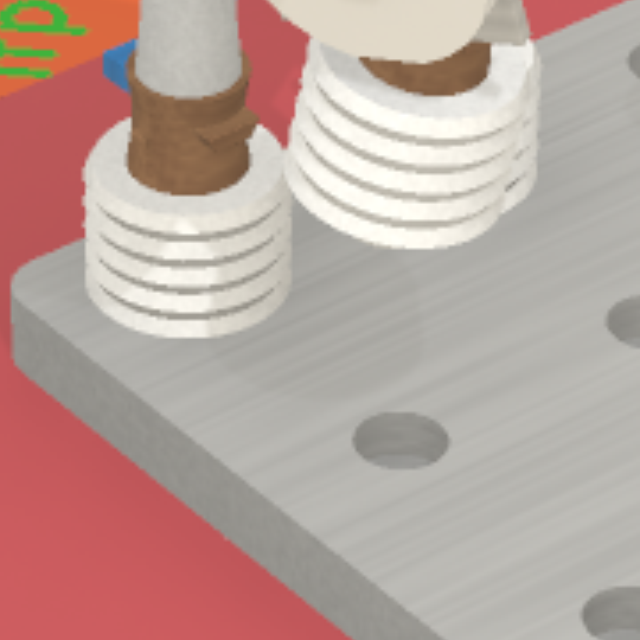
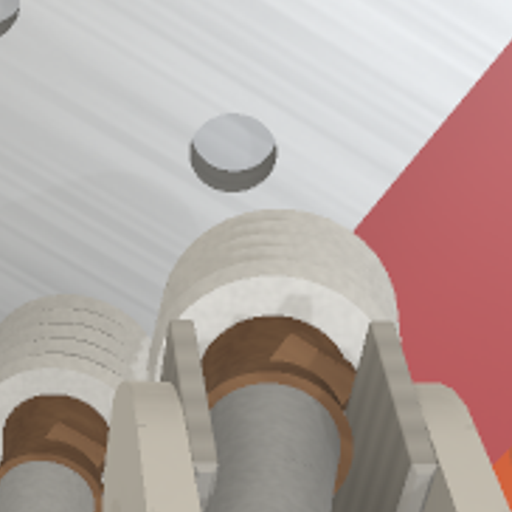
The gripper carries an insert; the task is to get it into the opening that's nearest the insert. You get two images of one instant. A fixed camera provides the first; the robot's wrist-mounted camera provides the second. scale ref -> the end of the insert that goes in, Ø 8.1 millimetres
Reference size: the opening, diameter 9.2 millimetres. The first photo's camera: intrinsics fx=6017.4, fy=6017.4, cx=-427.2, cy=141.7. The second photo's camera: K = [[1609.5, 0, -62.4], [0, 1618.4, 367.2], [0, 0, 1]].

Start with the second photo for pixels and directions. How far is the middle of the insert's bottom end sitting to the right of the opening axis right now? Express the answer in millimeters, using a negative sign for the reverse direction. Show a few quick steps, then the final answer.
Leading end at (278, 298), opening at (232, 153)
Gap along the axis ≈ 28.7 mm
Pushed straight in, it lands at (280, 159)
Its miss has a component of 47.8 px right
Scale that way ≈ 9.61 px/mm
Offset = 47.8 / 9.61 = 5.0 mm
So: 5.0

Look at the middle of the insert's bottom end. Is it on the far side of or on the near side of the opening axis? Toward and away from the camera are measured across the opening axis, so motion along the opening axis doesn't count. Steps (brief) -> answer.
The second photo: leading end at (278, 298), opening at (232, 153)
The first photo: leading end at (383, 223), opening at (400, 440)
Let g be the gap along the axis, d the offset away from the second photo's camera, and s the offset to the right in the second photo
s ≈ 5.0 mm
In the second photo it looks 12.8 mm out along the axis: 0.43 g + 0.9 d - 0.03 s = 12.8
In the first photo it looks 20.0 mm out along the axis: 0.79 g + 0.18 d - 0.58 s = 20.0
Solving: g = 28.8 mm, d = 0.6 mm
So: Far side

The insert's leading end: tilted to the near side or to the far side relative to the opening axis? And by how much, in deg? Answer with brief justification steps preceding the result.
Leading end at (278, 298)
30 mm back along its center line: (268, 445)
If it were straight, that would be at (275, 500)
The difference has a component of 51.8 px to the near side
At about 10.74 px/mm, that's 51.8 / 10.74 = 4.8 mm
Its back end leans asin(4.8 / 30) = 9° that way, so its leading end points to the far side
So: 9 deg to the far side
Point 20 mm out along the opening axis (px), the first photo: (405, 271)
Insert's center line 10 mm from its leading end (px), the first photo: (403, 137)
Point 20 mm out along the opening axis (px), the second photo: (226, 244)
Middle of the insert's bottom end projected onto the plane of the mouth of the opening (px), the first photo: (377, 468)
